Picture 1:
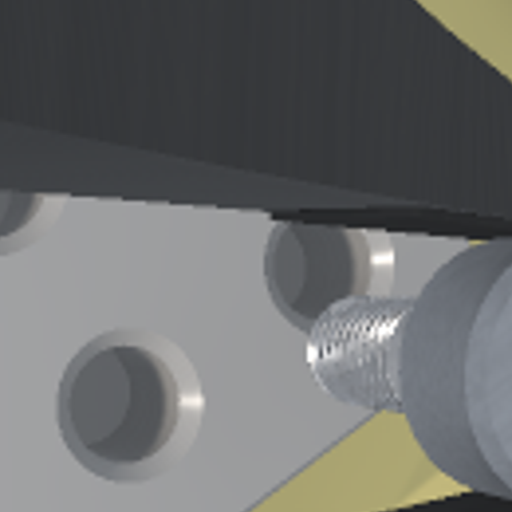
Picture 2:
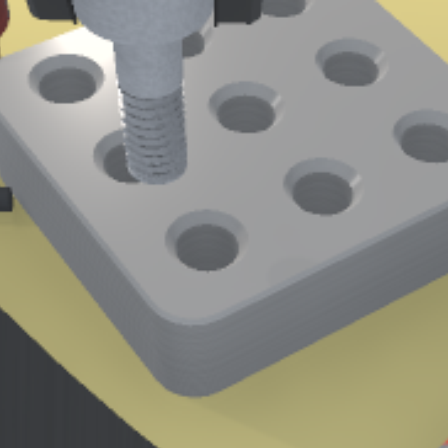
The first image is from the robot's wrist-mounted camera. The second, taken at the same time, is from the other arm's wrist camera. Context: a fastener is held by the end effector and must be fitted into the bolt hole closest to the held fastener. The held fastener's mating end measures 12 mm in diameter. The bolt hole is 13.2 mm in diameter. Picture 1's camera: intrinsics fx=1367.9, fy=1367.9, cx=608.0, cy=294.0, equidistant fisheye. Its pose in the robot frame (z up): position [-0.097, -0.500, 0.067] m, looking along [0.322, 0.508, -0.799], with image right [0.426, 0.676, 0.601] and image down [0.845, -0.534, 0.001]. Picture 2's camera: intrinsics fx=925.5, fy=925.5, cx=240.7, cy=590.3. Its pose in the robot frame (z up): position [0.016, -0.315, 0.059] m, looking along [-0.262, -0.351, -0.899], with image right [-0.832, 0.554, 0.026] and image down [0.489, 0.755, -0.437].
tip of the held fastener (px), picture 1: (355, 349)
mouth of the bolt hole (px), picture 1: (330, 265)
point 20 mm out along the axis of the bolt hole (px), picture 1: (411, 262)
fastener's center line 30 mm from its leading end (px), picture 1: (504, 366)
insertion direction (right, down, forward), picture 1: [-0.60, 0.00, 0.80]
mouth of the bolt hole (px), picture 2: (207, 239)
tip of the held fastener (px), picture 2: (157, 165)
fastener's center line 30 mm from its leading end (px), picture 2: (144, 8)
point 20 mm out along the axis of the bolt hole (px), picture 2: (206, 155)
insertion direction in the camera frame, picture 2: [-0.03, 0.44, 0.90]
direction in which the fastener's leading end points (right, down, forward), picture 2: [-0.01, 0.44, 0.90]
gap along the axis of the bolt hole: 14.6 mm
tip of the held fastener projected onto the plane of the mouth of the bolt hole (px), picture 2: (161, 225)
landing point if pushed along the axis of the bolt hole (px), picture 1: (299, 345)
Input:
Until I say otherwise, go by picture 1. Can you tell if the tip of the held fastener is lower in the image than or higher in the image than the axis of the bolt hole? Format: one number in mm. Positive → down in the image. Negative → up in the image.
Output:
+9.5
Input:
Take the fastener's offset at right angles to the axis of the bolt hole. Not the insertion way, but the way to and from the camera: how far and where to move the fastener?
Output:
3.8 mm farther from the camera
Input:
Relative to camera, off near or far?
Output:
Near
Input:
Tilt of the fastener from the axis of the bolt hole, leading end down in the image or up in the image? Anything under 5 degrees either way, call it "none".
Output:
none
